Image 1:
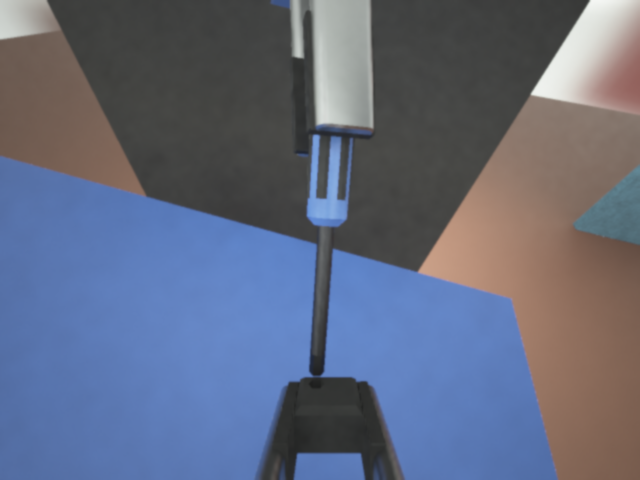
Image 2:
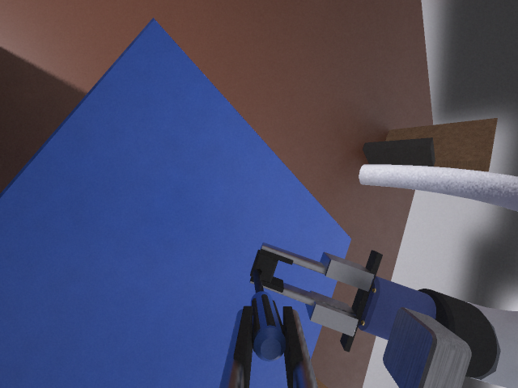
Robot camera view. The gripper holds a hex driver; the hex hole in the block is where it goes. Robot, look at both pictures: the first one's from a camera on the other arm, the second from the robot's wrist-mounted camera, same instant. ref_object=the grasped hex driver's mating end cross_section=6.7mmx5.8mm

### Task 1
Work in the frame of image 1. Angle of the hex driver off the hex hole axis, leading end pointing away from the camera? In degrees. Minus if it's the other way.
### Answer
5
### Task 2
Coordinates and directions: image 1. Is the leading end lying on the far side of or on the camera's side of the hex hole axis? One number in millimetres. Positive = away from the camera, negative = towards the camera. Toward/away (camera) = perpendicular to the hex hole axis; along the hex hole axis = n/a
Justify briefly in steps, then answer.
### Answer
Image 1: leading end at x=316, y=372, hex hole at x=316, y=383
Image 2: leading end at x=255, y=272, hex hole at x=258, y=272
Let g be the gap along the axis, d the offset away from image 1's camera, and s the offset to the right in image 1
s ≈ 0.1 mm
In image 1 it looks 4.3 mm out along the axis: 0.85 g + 0.53 d = 4.3
In image 2 it looks -2.9 mm across the axis (right is positive): -0.98 d + 0.2 s = -2.9
Solving: g = 3.2 mm, d = 3.0 mm
Answer: 3.0
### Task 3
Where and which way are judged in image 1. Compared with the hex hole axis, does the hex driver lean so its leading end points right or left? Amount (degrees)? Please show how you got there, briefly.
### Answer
Leading end at x=316, y=372
50 mm back along its center line: x=323, y=260
If it were straight, that would be at x=314, y=258
The difference has a component of 9.1 px right
At about 2.4 px/mm, that's 9.1 / 2.4 = 3.8 mm
Its tail end leans asin(3.8 / 50) = 4° that way, so its leading end points left
Answer: 4° left
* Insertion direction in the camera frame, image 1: [0.01, 1.00, 0.06]
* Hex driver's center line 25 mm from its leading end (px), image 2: x=257, y=281
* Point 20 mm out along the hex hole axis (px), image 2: x=258, y=279
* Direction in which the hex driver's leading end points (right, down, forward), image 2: [-0.08, 0.05, 1.00]
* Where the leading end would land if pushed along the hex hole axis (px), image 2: x=256, y=271
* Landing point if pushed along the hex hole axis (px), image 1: x=316, y=379
